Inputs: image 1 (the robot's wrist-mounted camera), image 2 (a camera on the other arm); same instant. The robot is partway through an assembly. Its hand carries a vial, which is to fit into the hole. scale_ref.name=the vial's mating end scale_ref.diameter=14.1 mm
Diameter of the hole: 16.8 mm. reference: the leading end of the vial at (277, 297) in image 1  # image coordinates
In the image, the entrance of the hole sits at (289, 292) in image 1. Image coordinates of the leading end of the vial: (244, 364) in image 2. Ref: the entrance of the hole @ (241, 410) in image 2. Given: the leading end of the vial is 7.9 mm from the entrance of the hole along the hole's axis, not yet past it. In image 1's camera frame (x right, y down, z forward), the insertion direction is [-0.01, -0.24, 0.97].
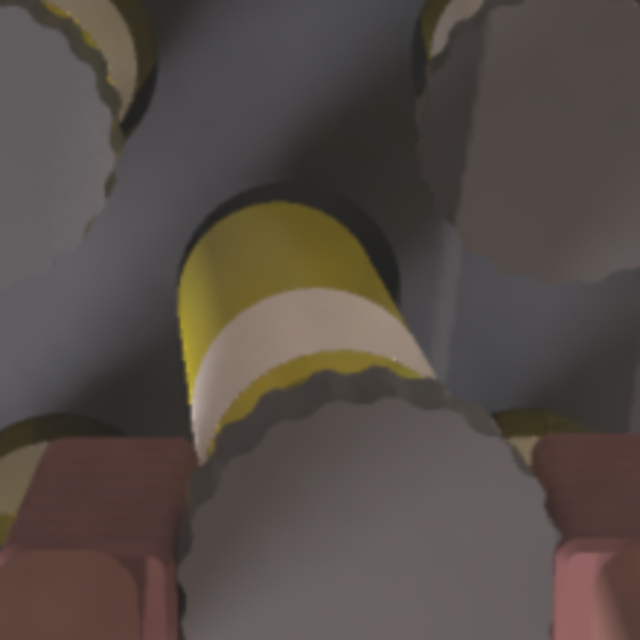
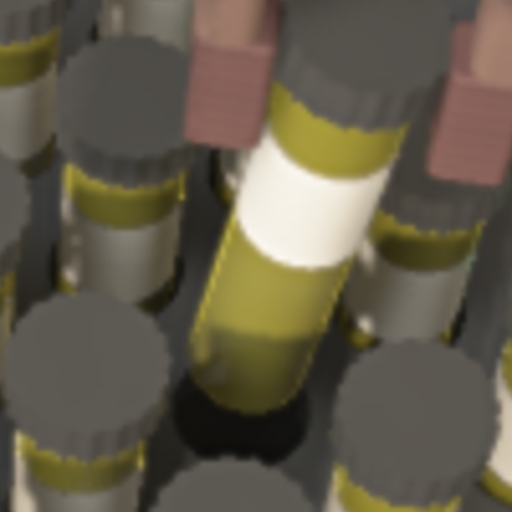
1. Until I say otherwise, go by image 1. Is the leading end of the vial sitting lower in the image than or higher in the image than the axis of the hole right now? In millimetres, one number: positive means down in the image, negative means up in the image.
-1.5

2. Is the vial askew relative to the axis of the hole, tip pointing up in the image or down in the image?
down

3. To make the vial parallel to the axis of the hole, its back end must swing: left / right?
left

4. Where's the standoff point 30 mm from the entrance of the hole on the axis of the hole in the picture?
(275, 405)

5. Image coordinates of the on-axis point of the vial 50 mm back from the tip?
(344, 498)

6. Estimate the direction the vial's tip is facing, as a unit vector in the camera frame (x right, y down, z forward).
[-0.12, -0.21, 0.97]

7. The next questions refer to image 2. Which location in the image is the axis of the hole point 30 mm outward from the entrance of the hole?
(266, 274)

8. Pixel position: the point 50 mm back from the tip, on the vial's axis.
(340, 108)

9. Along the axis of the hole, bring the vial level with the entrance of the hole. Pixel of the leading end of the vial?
(237, 398)

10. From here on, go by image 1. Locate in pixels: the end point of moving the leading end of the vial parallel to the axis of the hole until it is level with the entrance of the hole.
(280, 272)
